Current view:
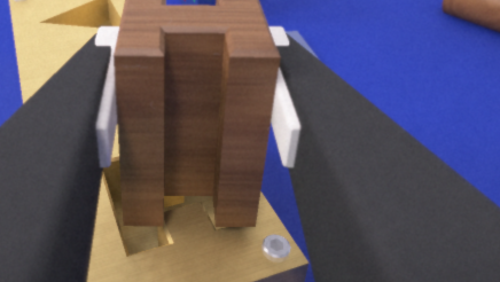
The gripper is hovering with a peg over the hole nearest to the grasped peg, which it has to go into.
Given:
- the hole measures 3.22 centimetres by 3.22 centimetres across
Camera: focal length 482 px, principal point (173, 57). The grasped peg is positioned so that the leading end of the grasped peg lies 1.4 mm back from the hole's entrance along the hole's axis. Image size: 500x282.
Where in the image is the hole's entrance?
(171, 187)
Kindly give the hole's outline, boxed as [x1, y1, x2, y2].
[103, 139, 246, 250]
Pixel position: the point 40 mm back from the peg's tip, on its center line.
(192, 53)
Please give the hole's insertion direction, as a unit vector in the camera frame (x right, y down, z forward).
[0.00, 0.86, 0.51]
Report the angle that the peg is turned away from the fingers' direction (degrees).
90°
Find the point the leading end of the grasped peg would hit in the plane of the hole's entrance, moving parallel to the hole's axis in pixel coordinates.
(187, 184)
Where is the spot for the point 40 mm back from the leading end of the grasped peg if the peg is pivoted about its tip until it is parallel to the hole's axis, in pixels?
(190, 54)
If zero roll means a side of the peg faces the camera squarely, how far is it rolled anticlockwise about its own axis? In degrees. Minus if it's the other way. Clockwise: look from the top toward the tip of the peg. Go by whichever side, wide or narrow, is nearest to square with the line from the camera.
3
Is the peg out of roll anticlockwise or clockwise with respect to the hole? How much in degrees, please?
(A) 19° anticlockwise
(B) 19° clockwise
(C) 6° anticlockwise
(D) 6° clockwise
B
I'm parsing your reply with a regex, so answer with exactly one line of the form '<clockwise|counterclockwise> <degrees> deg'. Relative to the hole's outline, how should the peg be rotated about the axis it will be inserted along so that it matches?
counterclockwise 19 deg
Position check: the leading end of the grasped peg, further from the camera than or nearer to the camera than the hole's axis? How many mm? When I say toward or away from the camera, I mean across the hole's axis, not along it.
further, 1.2 mm
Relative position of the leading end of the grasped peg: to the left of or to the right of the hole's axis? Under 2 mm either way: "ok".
right
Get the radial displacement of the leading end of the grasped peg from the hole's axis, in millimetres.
4.4 mm
